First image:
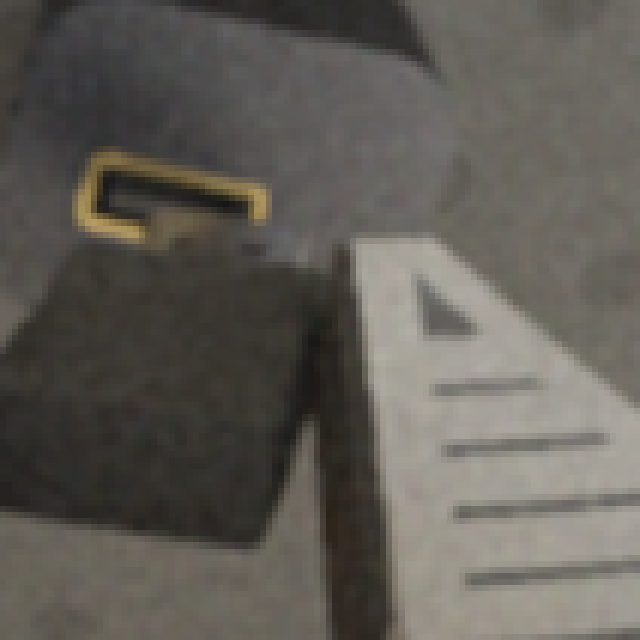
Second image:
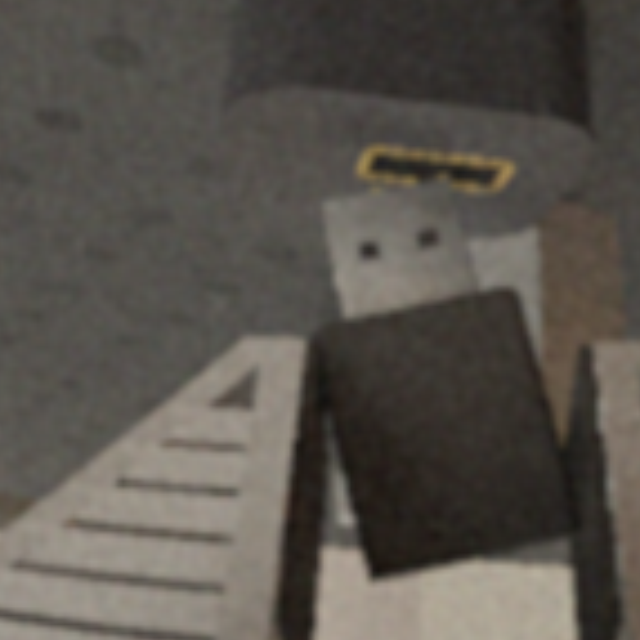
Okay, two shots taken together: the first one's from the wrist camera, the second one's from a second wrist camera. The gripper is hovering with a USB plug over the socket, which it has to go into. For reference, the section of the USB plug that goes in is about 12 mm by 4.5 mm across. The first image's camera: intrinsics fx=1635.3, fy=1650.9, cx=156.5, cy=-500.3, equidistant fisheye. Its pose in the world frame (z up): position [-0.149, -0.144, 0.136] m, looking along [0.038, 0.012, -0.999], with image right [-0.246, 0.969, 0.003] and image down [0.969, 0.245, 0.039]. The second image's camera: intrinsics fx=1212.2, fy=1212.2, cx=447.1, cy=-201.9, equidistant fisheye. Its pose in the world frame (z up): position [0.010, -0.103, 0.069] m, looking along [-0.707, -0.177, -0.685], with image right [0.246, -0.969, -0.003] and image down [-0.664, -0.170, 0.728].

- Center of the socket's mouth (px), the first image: [172, 207]
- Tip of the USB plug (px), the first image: [231, 242]
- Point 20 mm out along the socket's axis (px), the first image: [175, 338]
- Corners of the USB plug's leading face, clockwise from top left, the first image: [155, 207], [310, 223], [307, 276], [154, 259]
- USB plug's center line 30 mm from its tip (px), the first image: [135, 434]
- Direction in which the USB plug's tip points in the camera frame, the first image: [0.23, 0.03, 0.97]
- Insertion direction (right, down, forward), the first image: [0.00, -0.04, 1.00]
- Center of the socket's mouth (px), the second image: [434, 170]
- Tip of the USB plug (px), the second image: [385, 196]
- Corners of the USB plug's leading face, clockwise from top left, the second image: [319, 200], [449, 174], [448, 192], [323, 217]
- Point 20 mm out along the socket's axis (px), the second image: [433, 371]
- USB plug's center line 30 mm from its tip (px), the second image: [462, 510]
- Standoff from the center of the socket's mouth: 3 mm
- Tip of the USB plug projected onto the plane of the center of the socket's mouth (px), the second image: [386, 163]
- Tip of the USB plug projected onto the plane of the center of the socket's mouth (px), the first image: [229, 222]
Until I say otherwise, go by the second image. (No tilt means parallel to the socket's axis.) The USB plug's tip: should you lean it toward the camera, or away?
away
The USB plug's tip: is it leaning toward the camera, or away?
toward
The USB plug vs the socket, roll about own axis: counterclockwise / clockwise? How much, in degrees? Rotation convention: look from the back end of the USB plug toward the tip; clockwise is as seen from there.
Counterclockwise, 13°
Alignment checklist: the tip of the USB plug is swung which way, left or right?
left
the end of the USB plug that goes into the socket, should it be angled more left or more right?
right
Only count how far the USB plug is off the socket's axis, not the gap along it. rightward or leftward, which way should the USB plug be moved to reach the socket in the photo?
rightward
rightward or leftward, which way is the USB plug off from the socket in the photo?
leftward
